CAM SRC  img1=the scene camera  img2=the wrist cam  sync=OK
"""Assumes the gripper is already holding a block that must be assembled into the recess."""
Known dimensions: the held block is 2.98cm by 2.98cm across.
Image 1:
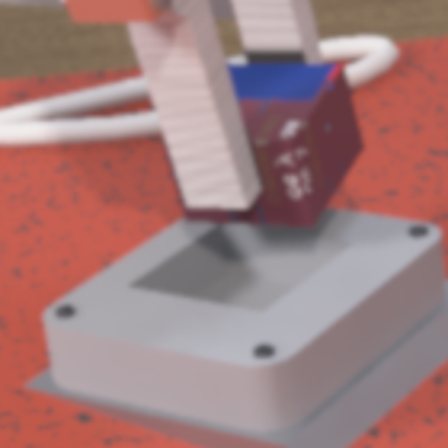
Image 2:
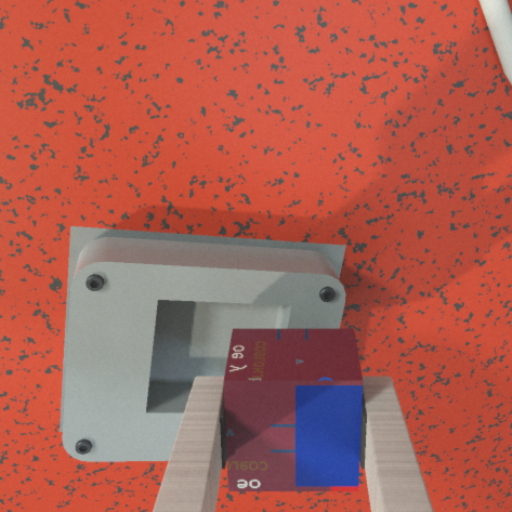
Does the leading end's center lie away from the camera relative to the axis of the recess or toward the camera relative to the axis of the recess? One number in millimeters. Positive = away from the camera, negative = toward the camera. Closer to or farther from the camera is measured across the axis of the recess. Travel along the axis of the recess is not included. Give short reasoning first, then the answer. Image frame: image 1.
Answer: Image 1: leading end at [276, 184], recess at [241, 264]
Image 2: leading end at [293, 380], recess at [218, 359]
Let g be the gap along the axis, d the offset away from image 1's camera, and s the offset to the right in image 1
s ≈ 9.5 mm
In image 1 it looks 15.9 mm out along the axis: 0.91 g + 0.41 d = 15.9
In image 2 it looks 17.9 mm across the axis (right is positive): 0.92 d + 0.4 s = 17.9
Solving: g = 10.6 mm, d = 15.3 mm
Final answer: 15.3
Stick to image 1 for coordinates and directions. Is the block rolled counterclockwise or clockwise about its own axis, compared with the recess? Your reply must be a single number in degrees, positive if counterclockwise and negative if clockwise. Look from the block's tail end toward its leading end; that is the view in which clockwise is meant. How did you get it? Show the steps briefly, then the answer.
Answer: Across its leading end, its midline runs from [214, 182] to [340, 186]
Matched to the recess, that would run from [219, 176] to [335, 193]
So it's rolled about 9° counterclockwise
Final answer: 9
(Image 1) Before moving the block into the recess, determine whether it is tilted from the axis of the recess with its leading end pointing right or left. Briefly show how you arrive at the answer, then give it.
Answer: Leading end at [276, 184]
20 mm back along its center line: [254, 104]
If it were straight, that would be at [265, 96]
The difference has a component of 11.8 px left
At about 4.8 px/mm, that's 11.8 / 4.8 = 2.5 mm
Its tail end leans asin(2.5 / 20) = 7° that way, so its leading end points right
Final answer: right
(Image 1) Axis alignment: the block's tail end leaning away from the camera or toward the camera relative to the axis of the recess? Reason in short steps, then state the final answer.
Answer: Leading end at [276, 184]
20 mm back along its center line: [254, 104]
If it were straight, that would be at [265, 96]
The difference has a component of 5.0 px toward the camera
At about 1.66 px/mm, that's 5.0 / 1.66 = 3.0 mm
Its tail end leans asin(3.0 / 20) = 9° that way, so its leading end points away from the camera
Final answer: toward
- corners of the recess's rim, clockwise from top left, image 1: [126, 286], [221, 221], [353, 243], [262, 312]
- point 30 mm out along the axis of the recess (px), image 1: [223, 130]
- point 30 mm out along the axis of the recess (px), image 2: [229, 441]
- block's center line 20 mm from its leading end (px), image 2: [293, 434]
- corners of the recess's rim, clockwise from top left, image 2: [157, 299], [291, 305], [271, 413], [145, 412]
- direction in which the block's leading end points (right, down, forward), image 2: [0.00, -0.32, 0.95]
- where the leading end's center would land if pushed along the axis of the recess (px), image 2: [285, 355]
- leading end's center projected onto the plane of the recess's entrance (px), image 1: [281, 229]
